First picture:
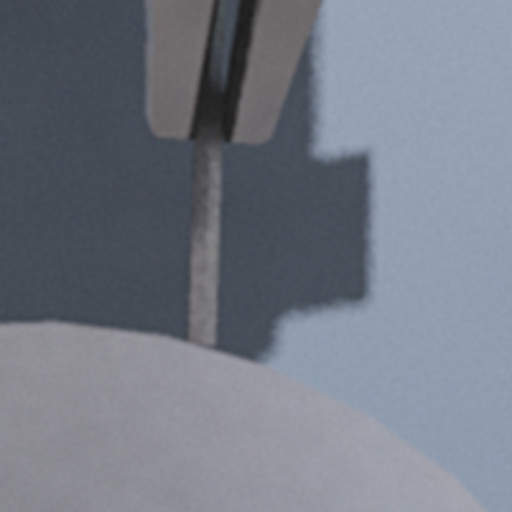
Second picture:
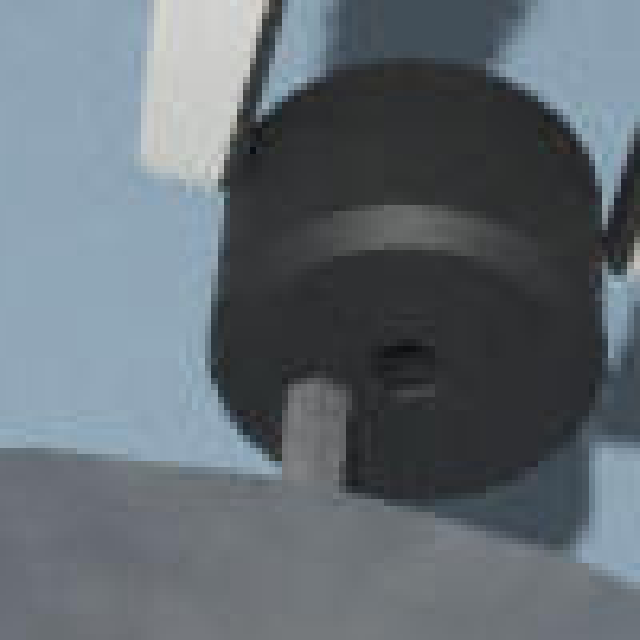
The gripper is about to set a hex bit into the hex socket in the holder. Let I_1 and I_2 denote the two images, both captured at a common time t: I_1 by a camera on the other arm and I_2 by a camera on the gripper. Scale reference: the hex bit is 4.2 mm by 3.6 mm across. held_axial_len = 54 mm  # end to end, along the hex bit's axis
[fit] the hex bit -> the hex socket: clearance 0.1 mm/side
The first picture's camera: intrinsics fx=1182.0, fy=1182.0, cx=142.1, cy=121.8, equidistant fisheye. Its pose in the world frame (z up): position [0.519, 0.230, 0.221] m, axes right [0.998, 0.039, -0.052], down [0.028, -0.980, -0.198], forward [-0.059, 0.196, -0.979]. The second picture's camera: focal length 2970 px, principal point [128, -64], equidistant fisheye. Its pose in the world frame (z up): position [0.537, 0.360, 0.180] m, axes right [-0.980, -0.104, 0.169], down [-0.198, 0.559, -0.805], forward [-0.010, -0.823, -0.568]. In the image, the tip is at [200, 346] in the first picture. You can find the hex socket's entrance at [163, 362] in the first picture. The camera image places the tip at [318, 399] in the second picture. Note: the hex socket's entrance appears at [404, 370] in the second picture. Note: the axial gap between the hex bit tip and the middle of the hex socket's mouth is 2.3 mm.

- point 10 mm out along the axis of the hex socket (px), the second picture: [399, 487]
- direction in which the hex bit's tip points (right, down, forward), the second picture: [0.10, -0.56, 0.82]
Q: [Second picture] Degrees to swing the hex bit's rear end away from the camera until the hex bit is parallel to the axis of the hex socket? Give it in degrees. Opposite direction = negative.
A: 0
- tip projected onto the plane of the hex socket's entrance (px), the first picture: [199, 363]
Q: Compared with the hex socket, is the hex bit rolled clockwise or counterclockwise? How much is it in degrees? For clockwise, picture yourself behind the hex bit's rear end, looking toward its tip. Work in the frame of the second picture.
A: Hard to tell from this view: probably between 9° clockwise and 21° counterclockwise. I'd look again from closer, or from another side.
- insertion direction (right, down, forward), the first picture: [-0.04, 0.98, -0.20]
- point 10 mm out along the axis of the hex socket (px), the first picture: [166, 288]
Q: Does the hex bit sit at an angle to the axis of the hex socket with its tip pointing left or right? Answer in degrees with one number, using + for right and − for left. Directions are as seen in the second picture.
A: 0
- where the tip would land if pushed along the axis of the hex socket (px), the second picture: [320, 373]
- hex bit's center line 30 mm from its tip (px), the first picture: [207, 127]
